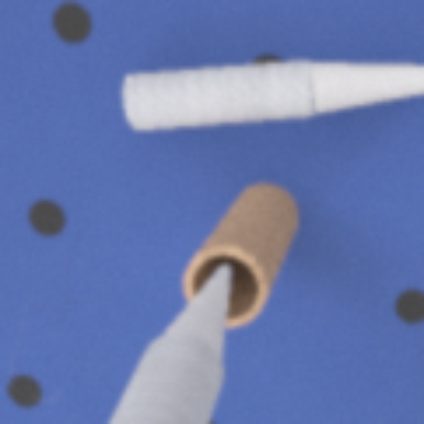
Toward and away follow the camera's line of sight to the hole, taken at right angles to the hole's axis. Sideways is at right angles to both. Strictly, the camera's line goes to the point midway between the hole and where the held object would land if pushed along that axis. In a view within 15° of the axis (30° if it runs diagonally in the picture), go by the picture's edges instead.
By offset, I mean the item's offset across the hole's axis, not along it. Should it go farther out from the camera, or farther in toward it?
Farther out from the camera, 4.8 mm.
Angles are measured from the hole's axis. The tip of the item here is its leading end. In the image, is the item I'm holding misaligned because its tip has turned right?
No
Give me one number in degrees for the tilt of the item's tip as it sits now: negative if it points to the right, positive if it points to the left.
+3°
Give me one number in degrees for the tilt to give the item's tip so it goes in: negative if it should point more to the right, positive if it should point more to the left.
-3°
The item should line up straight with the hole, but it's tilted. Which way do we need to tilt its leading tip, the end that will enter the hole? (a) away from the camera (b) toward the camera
a
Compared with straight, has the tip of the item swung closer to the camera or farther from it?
closer
